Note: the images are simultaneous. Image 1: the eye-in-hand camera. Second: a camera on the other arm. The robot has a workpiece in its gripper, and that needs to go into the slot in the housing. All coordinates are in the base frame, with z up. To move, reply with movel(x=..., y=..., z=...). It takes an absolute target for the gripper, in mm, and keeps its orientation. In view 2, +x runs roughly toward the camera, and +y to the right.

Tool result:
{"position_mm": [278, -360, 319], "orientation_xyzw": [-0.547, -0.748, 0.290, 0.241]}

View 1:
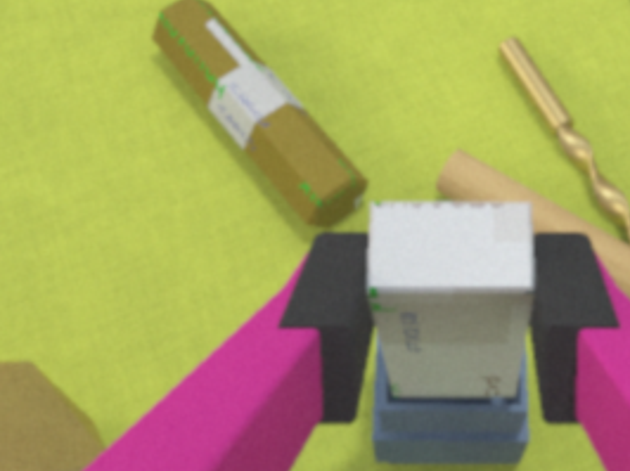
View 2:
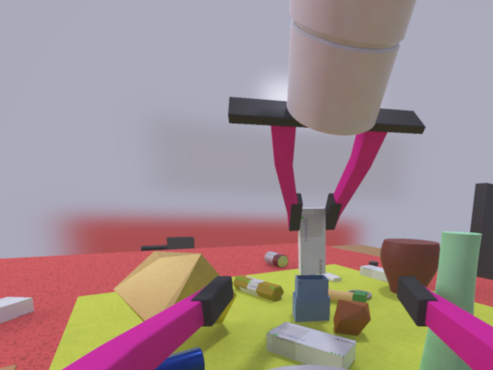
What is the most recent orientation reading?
[-0.547, -0.748, 0.290, 0.241]
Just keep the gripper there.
movel(x=278, y=-360, z=319)
